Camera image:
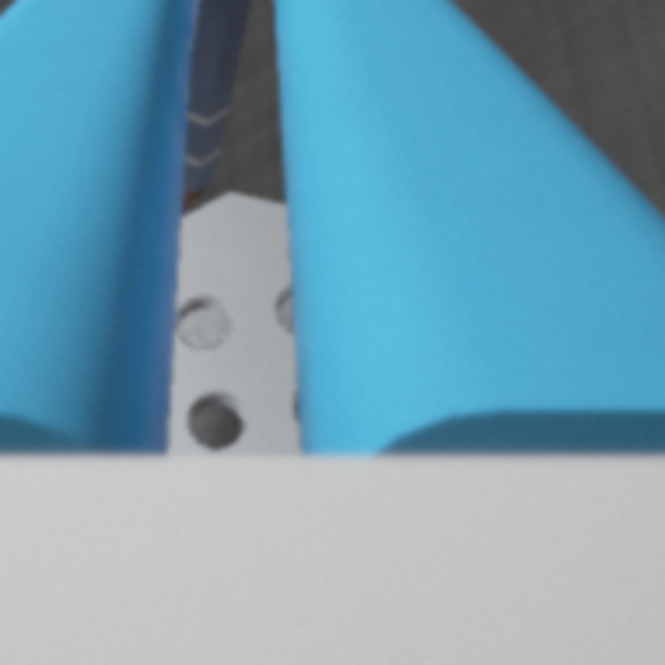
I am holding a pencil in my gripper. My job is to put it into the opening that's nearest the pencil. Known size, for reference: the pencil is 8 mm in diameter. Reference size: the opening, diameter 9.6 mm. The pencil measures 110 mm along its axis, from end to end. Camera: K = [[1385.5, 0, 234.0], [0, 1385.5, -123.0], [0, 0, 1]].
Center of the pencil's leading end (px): (184, 212)
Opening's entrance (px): (203, 322)
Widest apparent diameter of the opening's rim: 51 px
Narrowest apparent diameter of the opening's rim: 48 px
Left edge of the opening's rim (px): (178, 323)
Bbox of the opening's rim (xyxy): [178, 298, 229, 346]
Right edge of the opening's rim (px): (229, 320)
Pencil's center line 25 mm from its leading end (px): (195, 148)
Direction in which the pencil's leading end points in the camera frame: [-0.10, 0.60, 0.79]
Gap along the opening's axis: 33.0 mm
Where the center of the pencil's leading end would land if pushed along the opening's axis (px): (188, 306)
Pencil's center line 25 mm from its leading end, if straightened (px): (180, 128)
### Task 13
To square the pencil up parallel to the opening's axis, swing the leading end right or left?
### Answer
Right
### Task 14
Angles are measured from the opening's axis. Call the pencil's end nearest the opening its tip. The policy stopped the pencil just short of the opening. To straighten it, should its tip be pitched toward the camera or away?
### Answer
Its tip should be pitched toward the camera.
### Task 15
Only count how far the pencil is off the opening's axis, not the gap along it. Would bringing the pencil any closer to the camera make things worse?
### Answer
No
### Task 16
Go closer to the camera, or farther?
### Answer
Closer.
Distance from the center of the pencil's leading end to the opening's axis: 4.3 mm
